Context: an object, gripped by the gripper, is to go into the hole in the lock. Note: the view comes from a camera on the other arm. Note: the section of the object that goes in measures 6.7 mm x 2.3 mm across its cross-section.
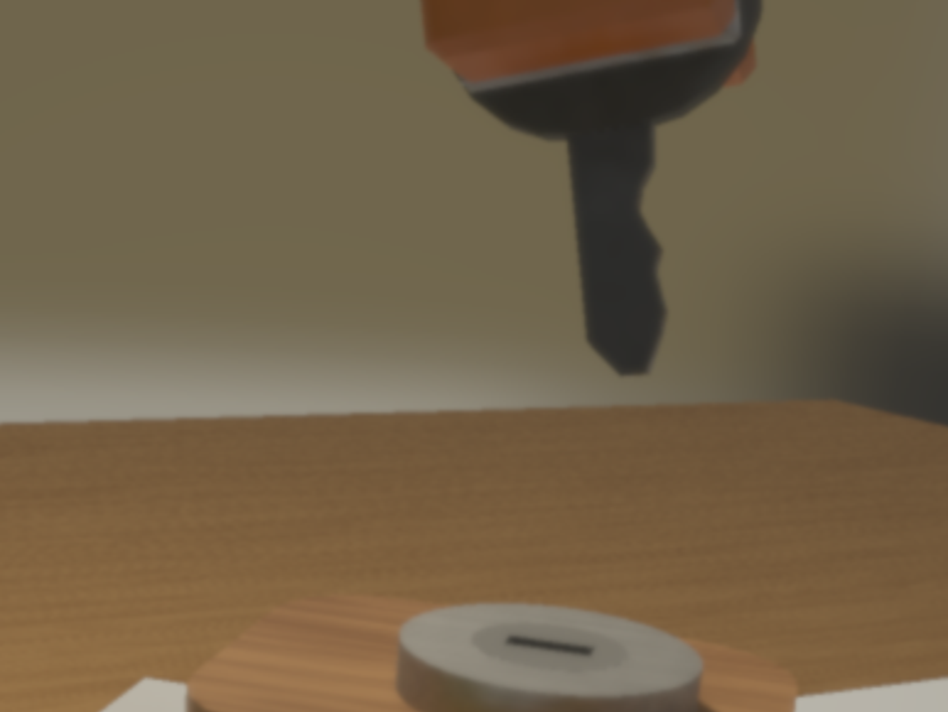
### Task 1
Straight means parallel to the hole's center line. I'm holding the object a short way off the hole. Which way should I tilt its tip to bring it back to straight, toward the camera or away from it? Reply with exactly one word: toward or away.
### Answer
away
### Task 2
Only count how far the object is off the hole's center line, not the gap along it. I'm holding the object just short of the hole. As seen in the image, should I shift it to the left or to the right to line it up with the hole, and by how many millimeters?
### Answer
To the left, 4 mm
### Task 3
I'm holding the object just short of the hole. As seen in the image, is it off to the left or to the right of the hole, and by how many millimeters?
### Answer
To the right, 4 mm
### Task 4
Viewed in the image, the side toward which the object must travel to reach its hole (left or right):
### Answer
Left
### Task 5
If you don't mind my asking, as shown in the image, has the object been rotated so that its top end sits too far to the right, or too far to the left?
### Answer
Its top end sits 12° too far to the left.
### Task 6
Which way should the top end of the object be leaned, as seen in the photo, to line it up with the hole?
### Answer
Right
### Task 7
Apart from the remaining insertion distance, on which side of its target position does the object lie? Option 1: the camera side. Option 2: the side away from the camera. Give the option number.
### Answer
2
